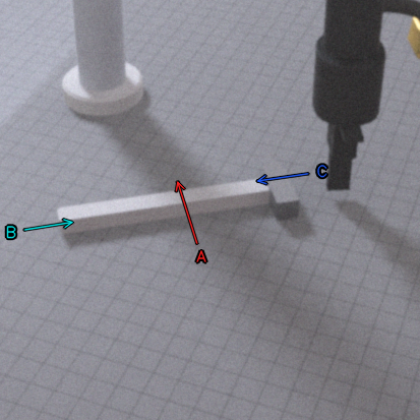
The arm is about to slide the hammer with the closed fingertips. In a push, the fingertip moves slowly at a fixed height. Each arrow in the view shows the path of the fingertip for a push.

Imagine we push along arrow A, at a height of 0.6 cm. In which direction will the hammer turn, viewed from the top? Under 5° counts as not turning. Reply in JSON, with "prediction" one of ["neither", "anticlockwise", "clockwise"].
{"prediction": "clockwise"}
